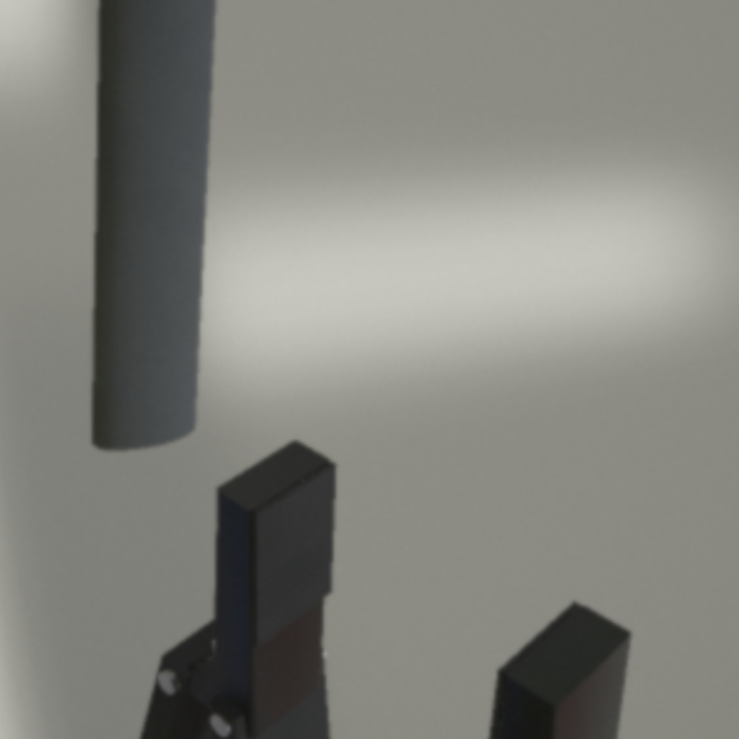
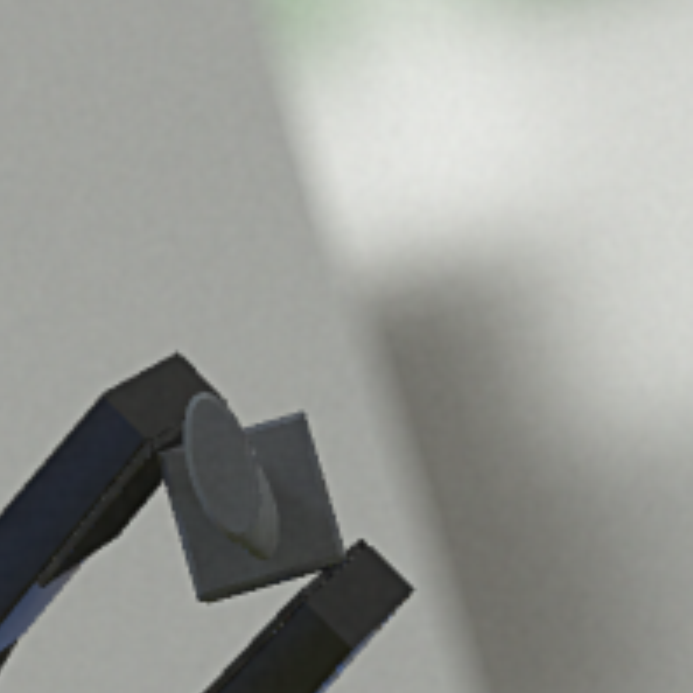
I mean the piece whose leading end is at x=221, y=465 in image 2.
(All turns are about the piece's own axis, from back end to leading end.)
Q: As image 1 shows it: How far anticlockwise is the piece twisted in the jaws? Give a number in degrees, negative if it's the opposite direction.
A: 29
